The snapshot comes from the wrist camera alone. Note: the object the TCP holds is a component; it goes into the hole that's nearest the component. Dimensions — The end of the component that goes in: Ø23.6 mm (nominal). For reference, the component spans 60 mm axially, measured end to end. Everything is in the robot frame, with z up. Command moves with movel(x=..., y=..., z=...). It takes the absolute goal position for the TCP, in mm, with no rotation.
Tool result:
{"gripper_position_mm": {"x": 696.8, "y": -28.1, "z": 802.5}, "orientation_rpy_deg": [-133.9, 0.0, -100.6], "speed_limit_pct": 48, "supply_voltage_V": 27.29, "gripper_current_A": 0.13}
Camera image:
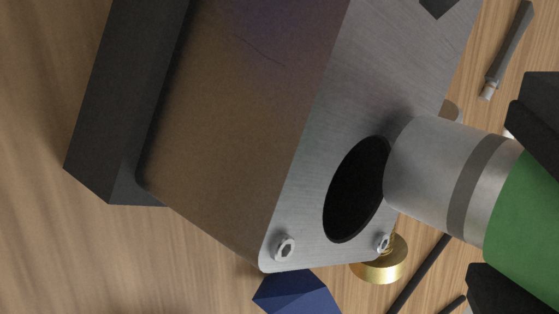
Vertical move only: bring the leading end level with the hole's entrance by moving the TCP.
movel(x=696.8, y=-28.1, z=799.5)
